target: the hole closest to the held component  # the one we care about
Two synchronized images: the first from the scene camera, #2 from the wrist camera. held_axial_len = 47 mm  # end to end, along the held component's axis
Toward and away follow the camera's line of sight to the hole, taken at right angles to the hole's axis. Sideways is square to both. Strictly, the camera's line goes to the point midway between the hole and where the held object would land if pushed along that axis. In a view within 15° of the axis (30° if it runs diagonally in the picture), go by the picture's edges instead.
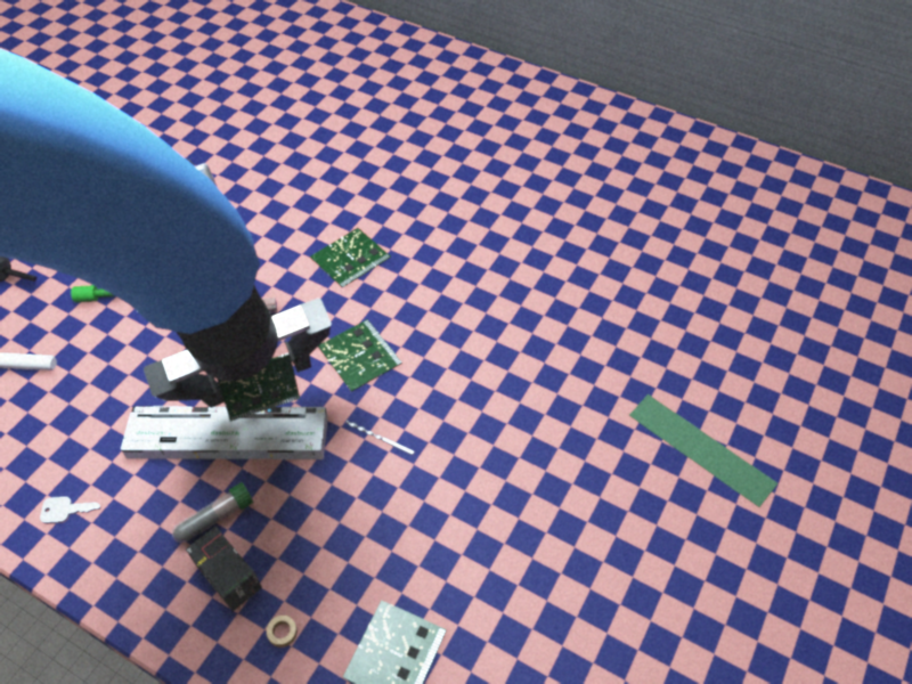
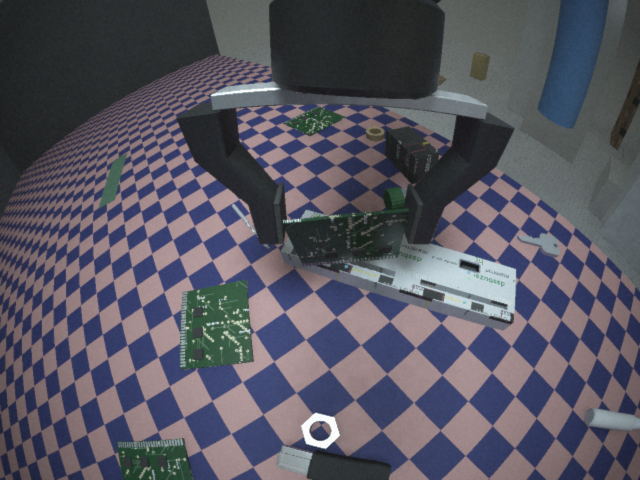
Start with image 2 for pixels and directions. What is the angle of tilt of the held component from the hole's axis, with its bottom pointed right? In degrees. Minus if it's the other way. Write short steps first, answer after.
Bottom at (350, 261)
30 mm back along its center line: (347, 235)
If it were straight, that would be at (349, 226)
The difference has a component of 2.4 px left
At about 2.14 px/mm, that's 2.4 / 2.14 = 1.1 mm
Its tail end leans asin(1.1 / 30) = 2° that way, so its bottom points right
=> 2
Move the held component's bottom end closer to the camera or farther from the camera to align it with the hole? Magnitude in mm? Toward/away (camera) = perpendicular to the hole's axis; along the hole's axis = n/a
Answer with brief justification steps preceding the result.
Image 2: bottom at (350, 261), hole at (349, 260)
Image 1: bottom at (265, 409), hole at (268, 416)
Let g be the gap along the axis, d the offset away from image 2's camera, and s the offset to the right in image 2
s ≈ 0.6 mm
In image 2 it looks -0.4 mm out along the axis: 0.55 g + 0.84 d = -0.4
In image 1 it looks 5.4 mm out along the axis: 0.56 g - 0.83 d + 0.03 s = 5.4
Solving: g = 4.5 mm, d = -3.4 mm
=> 3.4 mm farther
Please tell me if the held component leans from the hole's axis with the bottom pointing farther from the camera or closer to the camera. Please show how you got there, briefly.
If it were straight, the held component would be seen about 33° from end-on
It's seen about 23° from end-on
Its tail end leans 33 - 23 = 10° closer to the camera, so its bottom points farther from the camera
=> Farther
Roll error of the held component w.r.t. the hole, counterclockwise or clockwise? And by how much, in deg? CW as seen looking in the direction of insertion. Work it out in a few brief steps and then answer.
Across its bottom, its midline runs from (304, 265) to (396, 256)
Matched to the hole, that would run from (308, 247) to (394, 275)
So it's rolled about 24° counterclockwise
=> 24° counterclockwise
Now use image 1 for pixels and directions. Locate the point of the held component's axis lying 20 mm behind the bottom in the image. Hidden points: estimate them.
(260, 391)
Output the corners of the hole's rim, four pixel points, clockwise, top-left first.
(231, 413), (306, 414), (305, 418), (230, 418)
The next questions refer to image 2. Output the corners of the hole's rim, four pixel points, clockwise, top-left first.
(307, 244), (395, 271), (394, 277), (305, 249)
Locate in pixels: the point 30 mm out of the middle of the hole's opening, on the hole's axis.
(348, 227)
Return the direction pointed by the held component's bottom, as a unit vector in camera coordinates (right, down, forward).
[0.14, 0.46, 0.87]
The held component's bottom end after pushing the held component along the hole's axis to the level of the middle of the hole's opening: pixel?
(350, 265)
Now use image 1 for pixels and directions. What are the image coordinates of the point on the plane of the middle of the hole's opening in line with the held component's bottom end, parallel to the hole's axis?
(266, 412)
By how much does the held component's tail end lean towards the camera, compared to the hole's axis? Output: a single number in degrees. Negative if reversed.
-10
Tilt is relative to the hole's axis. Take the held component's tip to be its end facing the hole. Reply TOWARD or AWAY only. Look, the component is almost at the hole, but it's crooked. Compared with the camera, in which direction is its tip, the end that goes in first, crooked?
TOWARD
